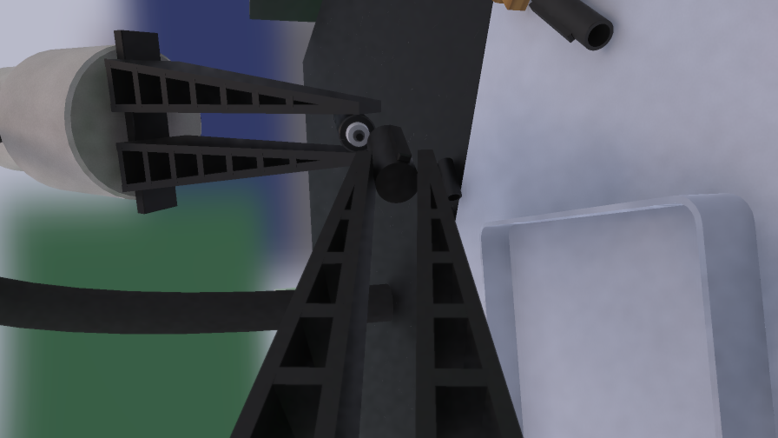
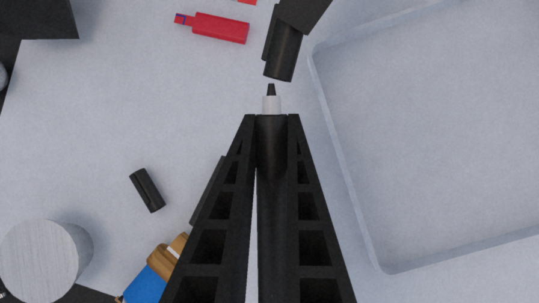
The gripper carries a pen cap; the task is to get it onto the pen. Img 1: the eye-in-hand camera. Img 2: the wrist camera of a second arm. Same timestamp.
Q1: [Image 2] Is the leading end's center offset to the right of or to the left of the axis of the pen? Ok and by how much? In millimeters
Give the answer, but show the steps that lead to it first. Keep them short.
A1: Leading end at (276, 79), pen at (271, 83)
Gap along the axis ≈ 2.2 mm
Pushed straight on, it lands at (276, 84)
Its miss has a component of 5.6 px to the right
Scale that way ≈ 2.35 px/mm
Offset = 5.6 / 2.35 = 2.4 mm
=> right, 2.4 mm

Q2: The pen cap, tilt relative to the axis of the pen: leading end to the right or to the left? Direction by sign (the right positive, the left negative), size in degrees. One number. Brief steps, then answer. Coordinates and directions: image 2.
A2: Leading end at (276, 79)
20 mm back along its center line: (288, 33)
If it were straight, that would be at (276, 31)
The difference has a component of 12.2 px to the right
At about 2.34 px/mm, that's 12.2 / 2.34 = 5.2 mm
Its tail end leans asin(5.2 / 20) = 15° that way, so its leading end points to the left
=> -15

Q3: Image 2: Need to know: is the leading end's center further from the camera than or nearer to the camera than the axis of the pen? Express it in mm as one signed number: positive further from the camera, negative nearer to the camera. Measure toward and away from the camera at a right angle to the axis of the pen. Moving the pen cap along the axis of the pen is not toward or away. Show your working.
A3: Leading end at (276, 79), pen at (271, 83)
Gap along the axis ≈ 2.2 mm
Pushed straight on, it lands at (276, 84)
Its miss has a component of 0.9 px further from the camera
Scale that way ≈ 0.11 px/mm
Offset = 0.9 / 0.11 = 8.2 mm
=> 8.2
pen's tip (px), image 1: (359, 137)
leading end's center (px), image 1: (385, 143)
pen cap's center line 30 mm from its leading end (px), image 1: (396, 180)
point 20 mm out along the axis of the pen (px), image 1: (363, 143)
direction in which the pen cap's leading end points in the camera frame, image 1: [-0.11, -0.49, 0.87]
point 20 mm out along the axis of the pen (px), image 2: (270, 33)
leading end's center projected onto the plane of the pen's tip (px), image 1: (385, 142)
